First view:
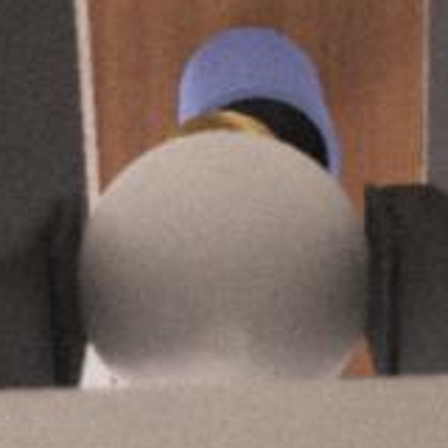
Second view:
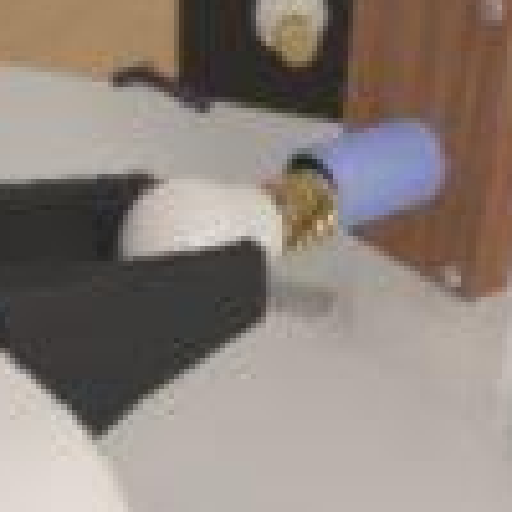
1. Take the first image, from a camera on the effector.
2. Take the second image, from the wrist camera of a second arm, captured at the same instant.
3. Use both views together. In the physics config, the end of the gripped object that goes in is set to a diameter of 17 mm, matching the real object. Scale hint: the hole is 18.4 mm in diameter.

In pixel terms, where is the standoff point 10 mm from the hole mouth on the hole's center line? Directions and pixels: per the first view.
(261, 192)

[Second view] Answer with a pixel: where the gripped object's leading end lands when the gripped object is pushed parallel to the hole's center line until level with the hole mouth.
(324, 201)

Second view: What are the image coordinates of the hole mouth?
(310, 193)

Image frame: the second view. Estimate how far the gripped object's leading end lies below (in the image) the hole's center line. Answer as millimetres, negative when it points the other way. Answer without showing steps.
+2.8

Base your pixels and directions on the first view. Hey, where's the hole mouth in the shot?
(258, 165)

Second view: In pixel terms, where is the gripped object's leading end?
(315, 204)

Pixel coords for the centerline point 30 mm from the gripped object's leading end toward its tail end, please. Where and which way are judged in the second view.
(210, 242)

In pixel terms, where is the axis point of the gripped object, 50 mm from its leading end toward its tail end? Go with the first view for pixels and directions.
(226, 336)

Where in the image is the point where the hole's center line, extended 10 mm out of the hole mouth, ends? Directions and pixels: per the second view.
(277, 204)

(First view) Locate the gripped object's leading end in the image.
(220, 172)

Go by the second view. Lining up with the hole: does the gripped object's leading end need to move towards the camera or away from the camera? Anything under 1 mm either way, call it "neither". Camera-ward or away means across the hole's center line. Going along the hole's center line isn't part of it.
away

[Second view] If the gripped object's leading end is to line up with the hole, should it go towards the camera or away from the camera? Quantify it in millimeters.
away, 3.9 mm

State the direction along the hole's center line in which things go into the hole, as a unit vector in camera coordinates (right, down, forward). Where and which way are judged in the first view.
[-0.02, -0.31, 0.95]

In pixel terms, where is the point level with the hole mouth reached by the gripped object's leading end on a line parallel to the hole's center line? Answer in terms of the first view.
(220, 165)

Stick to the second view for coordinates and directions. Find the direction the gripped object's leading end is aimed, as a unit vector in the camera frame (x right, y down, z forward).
[0.78, -0.37, 0.51]

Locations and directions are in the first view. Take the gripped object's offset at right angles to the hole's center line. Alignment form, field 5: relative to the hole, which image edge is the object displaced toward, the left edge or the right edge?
Left edge

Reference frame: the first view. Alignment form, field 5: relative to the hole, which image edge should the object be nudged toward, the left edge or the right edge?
Right edge
